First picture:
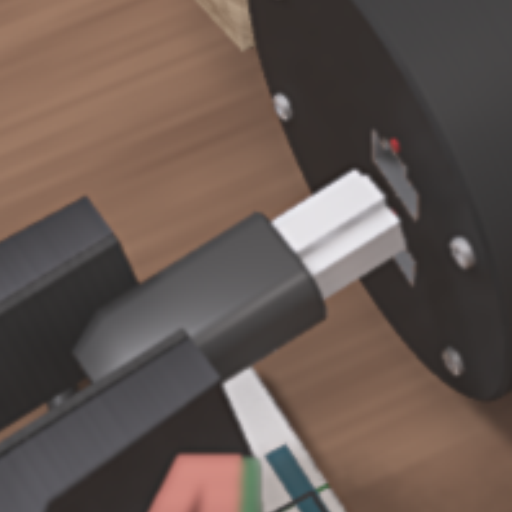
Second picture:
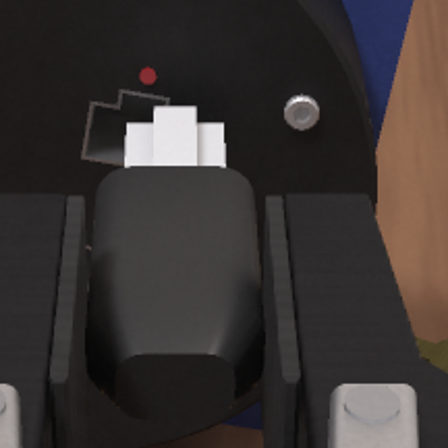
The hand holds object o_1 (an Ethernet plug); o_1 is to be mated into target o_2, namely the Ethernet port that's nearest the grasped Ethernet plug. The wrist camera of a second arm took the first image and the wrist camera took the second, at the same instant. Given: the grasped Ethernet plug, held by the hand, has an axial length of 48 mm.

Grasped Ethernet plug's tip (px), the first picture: (381, 208)
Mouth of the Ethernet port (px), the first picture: (395, 176)
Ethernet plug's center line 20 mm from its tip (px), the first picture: (264, 281)
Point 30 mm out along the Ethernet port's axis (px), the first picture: (213, 267)
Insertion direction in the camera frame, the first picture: [0.87, -0.44, 0.23]
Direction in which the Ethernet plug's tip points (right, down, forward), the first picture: [0.83, -0.53, 0.16]
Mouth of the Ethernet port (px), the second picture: (136, 139)
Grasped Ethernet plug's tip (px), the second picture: (175, 146)
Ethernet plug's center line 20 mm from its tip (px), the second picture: (175, 234)
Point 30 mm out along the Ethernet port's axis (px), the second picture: (121, 245)
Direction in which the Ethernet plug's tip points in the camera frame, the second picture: [0.00, -0.55, 0.83]
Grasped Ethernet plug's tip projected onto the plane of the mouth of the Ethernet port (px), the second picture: (176, 130)
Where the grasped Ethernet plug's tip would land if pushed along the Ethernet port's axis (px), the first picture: (411, 193)
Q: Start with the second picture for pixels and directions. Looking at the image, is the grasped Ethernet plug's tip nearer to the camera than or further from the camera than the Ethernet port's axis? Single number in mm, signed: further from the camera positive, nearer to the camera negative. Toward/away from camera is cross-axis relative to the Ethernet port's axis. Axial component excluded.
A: -1.7
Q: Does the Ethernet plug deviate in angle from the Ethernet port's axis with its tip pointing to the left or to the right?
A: Left
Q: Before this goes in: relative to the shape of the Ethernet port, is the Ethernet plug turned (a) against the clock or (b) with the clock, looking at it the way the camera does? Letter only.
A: a
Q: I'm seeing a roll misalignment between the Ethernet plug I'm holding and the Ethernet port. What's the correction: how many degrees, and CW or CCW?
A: 10° CW
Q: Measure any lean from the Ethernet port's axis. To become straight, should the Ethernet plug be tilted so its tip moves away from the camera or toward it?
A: It should be tilted so its tip moves away from the camera.
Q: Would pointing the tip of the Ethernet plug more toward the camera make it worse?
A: Yes
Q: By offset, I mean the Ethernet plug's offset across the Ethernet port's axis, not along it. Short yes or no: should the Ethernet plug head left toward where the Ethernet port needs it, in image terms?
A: Yes
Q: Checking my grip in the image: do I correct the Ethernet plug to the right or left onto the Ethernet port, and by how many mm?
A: Left, 4.8 mm
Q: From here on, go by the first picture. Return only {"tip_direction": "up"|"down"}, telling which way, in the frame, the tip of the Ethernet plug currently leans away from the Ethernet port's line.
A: {"tip_direction": "up"}
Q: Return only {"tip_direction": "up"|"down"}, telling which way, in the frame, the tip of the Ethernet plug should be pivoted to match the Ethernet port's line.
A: {"tip_direction": "down"}
